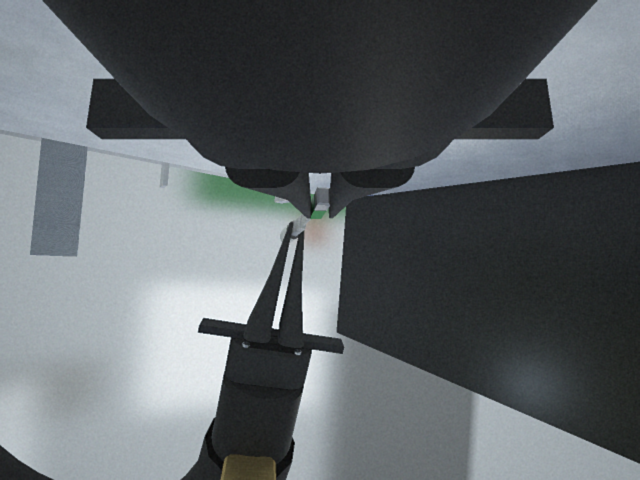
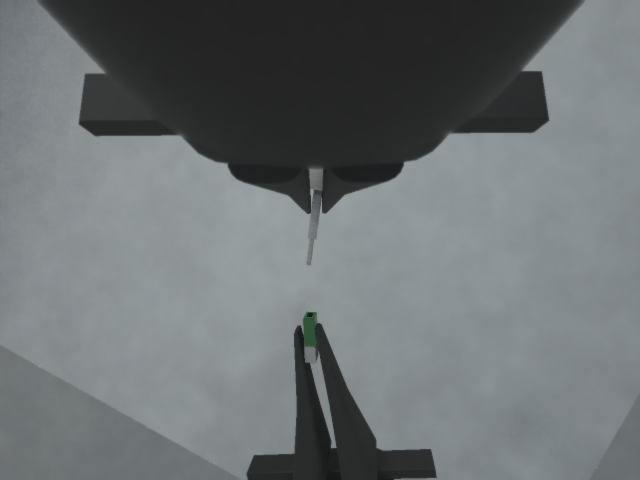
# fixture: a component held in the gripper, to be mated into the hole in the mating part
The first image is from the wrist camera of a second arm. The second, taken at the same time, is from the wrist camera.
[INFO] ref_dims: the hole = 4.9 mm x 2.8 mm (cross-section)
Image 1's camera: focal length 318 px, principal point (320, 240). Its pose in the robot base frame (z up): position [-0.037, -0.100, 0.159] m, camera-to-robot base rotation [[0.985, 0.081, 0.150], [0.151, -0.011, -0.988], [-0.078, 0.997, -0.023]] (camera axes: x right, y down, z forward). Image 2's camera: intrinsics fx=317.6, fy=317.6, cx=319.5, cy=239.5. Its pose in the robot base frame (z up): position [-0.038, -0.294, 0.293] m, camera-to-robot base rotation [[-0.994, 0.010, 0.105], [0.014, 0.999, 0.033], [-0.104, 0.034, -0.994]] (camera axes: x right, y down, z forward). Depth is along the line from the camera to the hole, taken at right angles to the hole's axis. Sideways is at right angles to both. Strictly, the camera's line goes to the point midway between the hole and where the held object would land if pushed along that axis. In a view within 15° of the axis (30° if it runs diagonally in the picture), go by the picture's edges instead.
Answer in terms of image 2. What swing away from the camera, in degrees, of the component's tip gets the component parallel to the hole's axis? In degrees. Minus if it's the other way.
-2
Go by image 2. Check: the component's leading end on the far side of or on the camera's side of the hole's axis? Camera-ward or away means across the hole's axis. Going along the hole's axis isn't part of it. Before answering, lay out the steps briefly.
Image 2: tip at (308, 264), hole at (310, 314)
Image 1: tip at (309, 216), hole at (315, 211)
Let g be the gap along the axis, d the offset away from image 2's camera, and s the offset to the right in image 2
s ≈ 0.3 mm
In image 2 it looks 23.7 mm out along the axis: 0.91 g + 0.42 d = 23.7
In image 1 it looks 3.7 mm out along the axis: 0.31 g - 0.91 d + 0.26 s = 3.7
Solving: g = 24.1 mm, d = 4.2 mm
Answer: Far side
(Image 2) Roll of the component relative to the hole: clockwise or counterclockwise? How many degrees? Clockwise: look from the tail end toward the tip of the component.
9 degrees counterclockwise
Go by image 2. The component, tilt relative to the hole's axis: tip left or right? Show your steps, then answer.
Tip at (308, 264)
30 mm back along its center line: (316, 202)
If it were straight, that would be at (306, 201)
The difference has a component of 10.4 px right
At about 2.18 px/mm, that's 10.4 / 2.18 = 4.8 mm
Its tail end leans asin(4.8 / 30) = 9° that way, so its tip points left
Answer: Left
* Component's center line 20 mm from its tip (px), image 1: (300, 224)
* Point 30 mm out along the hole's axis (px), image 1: (307, 225)
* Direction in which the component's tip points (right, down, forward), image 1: [0.32, -0.19, -0.93]
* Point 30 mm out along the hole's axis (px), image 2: (307, 254)
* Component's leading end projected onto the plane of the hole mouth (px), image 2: (310, 311)
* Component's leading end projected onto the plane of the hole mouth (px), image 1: (316, 203)
